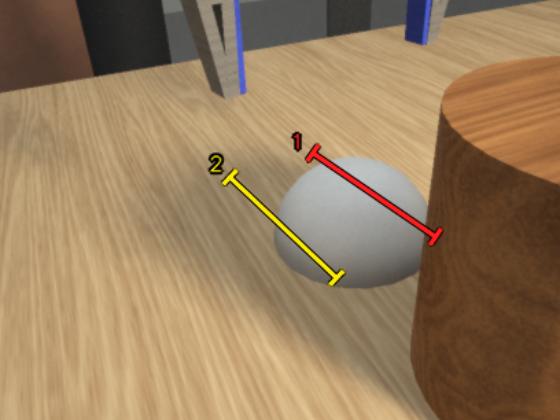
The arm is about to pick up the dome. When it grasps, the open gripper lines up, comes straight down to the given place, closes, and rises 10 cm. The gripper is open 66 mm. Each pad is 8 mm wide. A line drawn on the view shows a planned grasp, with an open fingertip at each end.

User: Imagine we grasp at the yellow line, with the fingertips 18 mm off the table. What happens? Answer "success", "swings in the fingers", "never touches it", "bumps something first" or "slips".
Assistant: never touches it
